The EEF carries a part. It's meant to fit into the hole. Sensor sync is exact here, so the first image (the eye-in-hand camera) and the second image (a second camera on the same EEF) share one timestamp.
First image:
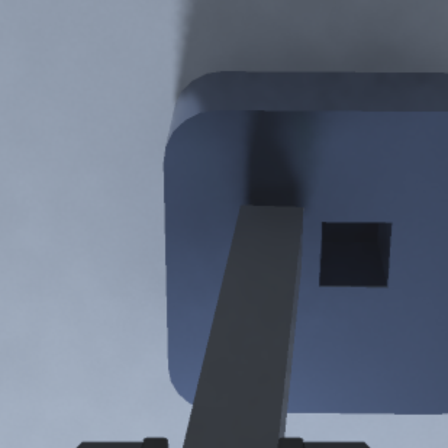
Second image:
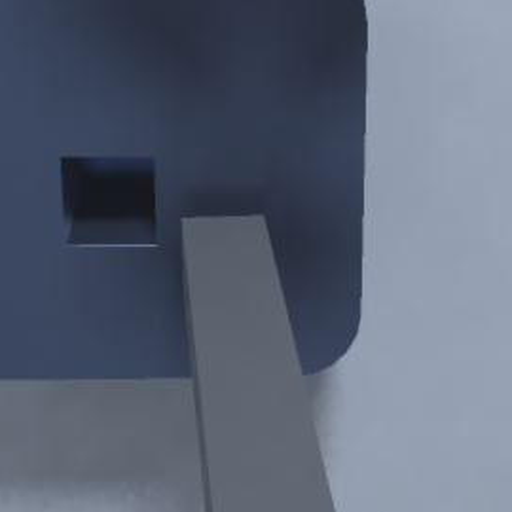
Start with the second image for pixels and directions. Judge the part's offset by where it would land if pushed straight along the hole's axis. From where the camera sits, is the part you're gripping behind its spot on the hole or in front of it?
Behind
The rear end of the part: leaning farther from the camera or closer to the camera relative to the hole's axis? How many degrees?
1 degree closer
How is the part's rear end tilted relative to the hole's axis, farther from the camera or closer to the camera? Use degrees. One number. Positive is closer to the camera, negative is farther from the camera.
1
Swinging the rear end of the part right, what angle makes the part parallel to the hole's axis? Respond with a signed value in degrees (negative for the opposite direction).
-4
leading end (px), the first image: (271, 235)
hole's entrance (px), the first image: (355, 255)
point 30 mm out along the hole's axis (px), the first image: (372, 347)
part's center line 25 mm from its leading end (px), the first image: (259, 309)
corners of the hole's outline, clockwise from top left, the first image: (322, 222), (392, 223), (387, 286), (319, 286)
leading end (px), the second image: (223, 255)
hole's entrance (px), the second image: (109, 202)
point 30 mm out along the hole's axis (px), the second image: (85, 311)
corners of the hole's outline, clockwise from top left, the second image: (59, 158), (153, 157), (156, 244), (65, 245)
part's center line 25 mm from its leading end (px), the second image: (239, 351)
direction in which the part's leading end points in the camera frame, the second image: [-0.10, -0.44, 0.89]
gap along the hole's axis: 4.3 mm
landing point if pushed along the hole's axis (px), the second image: (223, 240)
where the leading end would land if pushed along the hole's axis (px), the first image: (271, 224)
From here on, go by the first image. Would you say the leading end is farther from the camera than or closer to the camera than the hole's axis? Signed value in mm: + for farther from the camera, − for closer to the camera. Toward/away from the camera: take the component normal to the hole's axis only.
-6.3
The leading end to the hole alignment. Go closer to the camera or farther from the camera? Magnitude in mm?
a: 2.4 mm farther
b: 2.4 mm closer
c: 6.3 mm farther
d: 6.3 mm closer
c
